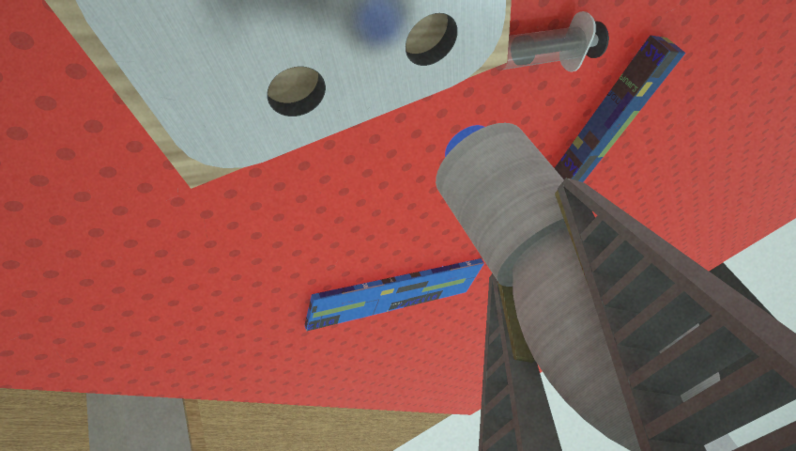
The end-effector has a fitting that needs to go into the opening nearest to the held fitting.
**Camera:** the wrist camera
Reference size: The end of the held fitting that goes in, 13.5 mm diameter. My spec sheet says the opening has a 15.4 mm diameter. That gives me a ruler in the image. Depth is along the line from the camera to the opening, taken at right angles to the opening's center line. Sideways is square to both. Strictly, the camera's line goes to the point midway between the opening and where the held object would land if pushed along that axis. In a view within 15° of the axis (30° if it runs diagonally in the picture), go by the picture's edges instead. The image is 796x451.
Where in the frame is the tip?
[466, 144]
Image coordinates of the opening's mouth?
[431, 40]
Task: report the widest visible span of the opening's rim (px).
58 px
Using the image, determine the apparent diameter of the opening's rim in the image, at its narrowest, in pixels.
42 px
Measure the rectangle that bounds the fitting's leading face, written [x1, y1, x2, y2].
[445, 125, 487, 162]
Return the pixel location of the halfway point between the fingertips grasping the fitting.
[532, 234]
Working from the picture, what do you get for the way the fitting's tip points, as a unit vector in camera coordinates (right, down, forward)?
[-0.42, -0.74, 0.52]
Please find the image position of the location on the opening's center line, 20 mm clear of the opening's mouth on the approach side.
[465, 83]
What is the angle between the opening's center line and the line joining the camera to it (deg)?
42 degrees
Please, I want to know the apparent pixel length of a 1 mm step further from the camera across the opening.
2.8
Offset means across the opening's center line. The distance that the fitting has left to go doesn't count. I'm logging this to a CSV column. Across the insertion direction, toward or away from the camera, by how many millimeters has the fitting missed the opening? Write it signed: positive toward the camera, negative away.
-9
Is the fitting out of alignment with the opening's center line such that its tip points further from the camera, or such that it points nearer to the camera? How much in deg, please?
nearer, 2 degrees
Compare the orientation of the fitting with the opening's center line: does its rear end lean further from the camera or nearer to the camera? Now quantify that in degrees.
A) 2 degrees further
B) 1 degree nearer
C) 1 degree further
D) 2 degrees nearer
A
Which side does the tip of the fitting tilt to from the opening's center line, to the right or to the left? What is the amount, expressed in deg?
left, 1 degree
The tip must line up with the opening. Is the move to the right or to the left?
right
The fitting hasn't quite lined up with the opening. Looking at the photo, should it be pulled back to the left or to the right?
It should be pulled back to the right.
